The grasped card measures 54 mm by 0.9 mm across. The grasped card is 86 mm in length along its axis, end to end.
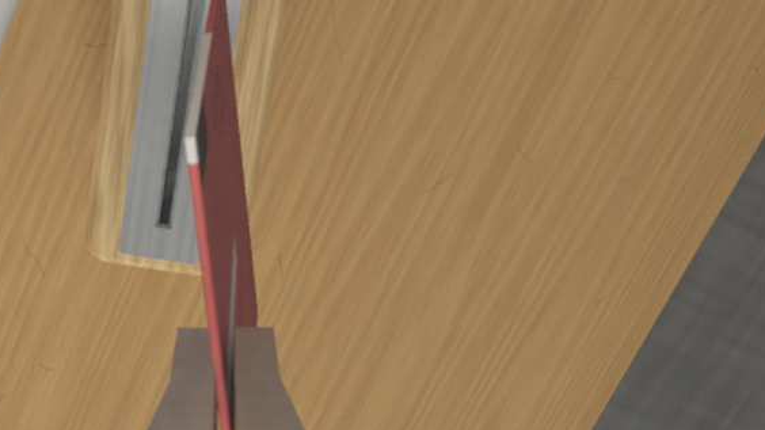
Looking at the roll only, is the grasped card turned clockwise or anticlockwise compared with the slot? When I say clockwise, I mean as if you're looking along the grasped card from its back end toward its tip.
Anticlockwise

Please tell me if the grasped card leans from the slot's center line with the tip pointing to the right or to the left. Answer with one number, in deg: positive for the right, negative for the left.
1

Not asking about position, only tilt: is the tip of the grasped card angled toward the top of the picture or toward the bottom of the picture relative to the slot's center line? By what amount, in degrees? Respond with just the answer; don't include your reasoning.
3° up

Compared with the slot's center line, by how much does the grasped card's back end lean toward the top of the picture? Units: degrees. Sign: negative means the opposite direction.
-3

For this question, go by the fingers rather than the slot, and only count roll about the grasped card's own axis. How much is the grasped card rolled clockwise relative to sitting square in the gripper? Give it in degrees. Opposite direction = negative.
-5

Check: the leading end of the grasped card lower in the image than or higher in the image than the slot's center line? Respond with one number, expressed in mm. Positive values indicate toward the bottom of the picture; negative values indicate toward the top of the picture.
10.2

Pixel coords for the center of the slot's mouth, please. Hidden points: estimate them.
(187, 63)

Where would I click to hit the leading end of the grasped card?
(238, 147)

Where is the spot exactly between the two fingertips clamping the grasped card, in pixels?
(226, 358)

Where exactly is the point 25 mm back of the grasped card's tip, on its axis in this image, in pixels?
(235, 200)

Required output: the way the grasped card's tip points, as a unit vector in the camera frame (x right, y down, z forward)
[0.07, -0.47, 0.88]

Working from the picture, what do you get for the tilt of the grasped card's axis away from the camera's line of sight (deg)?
17

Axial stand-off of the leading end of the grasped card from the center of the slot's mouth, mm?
Unclear from nearly end-on: roughly 9 to 31 mm. A look from the side would help.

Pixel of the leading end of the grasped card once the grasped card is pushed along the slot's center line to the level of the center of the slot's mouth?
(237, 127)
